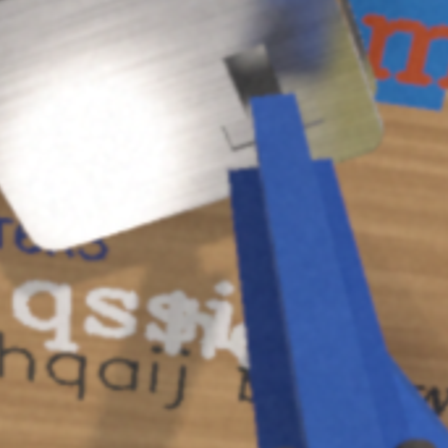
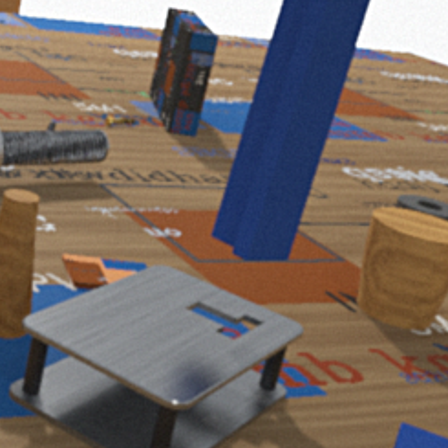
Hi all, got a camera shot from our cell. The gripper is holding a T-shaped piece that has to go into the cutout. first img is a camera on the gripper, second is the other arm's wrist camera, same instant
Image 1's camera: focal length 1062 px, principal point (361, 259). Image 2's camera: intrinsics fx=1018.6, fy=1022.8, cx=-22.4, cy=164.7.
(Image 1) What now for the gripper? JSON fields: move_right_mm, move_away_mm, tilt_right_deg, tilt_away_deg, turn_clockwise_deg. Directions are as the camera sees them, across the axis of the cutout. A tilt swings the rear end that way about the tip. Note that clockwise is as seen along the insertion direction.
{"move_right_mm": -3.2, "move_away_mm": 1.3, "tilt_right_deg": -6, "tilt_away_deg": 2, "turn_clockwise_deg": -15}

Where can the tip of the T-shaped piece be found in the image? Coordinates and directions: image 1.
(277, 143)

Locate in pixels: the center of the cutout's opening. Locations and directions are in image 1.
(260, 95)

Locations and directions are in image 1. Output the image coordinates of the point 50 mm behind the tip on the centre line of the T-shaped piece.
(311, 312)

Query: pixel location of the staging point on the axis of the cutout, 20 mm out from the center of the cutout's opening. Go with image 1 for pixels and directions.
(258, 146)

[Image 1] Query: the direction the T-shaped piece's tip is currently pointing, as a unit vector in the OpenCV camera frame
[-0.16, -0.54, 0.83]

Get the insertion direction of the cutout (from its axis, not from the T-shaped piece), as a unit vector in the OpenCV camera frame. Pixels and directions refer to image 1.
[-0.06, -0.56, 0.82]

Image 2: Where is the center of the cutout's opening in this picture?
(220, 317)

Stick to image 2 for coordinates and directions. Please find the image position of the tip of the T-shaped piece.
(242, 248)

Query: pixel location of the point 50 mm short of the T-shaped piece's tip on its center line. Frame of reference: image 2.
(295, 78)

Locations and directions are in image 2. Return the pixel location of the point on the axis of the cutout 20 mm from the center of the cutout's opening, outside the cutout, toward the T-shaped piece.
(236, 254)

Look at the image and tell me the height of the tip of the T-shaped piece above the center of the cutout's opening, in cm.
2.10 cm

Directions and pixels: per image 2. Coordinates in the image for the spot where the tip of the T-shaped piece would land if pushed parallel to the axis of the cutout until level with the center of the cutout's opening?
(225, 314)

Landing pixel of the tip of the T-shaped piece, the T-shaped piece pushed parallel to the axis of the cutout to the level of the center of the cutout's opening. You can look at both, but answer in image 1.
(278, 90)

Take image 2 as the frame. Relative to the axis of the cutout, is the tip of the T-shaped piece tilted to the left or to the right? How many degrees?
left, 3°

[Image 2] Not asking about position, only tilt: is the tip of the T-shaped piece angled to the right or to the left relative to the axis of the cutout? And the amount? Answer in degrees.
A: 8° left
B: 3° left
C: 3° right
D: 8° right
B
